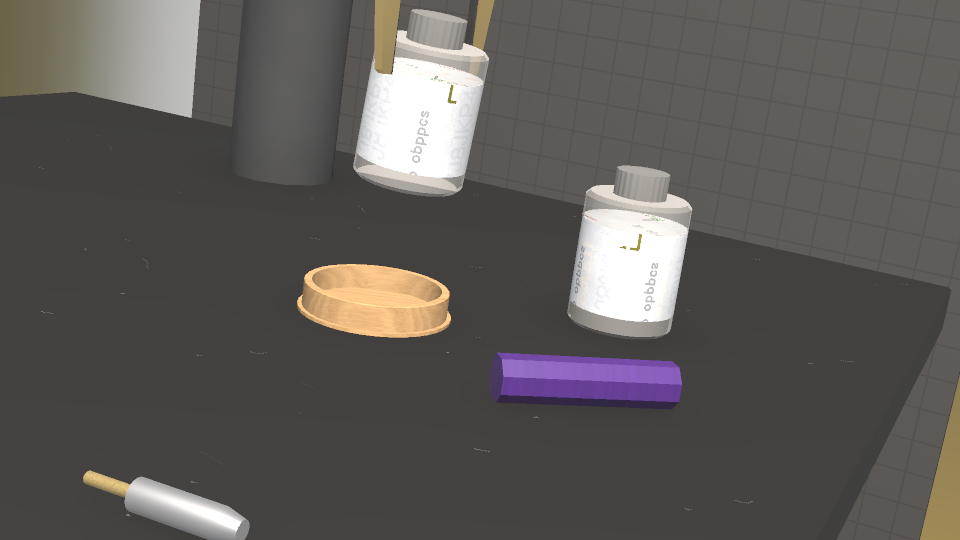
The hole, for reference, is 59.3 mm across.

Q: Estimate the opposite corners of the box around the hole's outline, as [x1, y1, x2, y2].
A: [312, 266, 442, 304]

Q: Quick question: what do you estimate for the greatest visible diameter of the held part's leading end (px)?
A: 102

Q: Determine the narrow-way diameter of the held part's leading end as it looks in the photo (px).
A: 25

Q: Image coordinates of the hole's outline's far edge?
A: [379, 267]

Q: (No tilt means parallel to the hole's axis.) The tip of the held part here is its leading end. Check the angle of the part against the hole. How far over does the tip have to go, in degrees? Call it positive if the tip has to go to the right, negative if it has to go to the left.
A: +4°

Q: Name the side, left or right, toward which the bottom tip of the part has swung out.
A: left

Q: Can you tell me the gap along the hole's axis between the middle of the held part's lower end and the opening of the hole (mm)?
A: 46.9

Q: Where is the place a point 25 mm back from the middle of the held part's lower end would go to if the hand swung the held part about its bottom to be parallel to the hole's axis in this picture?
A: [413, 126]

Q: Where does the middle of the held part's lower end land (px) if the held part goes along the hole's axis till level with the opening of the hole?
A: [395, 278]

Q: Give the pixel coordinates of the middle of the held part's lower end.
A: [407, 180]

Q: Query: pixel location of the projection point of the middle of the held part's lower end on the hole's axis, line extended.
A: [389, 183]

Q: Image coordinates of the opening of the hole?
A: [377, 284]

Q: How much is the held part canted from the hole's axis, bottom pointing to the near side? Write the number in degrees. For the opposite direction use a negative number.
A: -3

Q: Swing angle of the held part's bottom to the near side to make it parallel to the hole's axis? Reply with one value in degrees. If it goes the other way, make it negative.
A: +3

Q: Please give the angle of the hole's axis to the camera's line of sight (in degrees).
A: 74

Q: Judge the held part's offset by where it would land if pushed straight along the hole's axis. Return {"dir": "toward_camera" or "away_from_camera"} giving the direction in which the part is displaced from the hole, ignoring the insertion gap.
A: {"dir": "away_from_camera"}

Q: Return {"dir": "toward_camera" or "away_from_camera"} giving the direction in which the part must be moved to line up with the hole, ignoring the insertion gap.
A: {"dir": "toward_camera"}

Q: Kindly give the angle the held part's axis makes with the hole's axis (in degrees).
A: 5
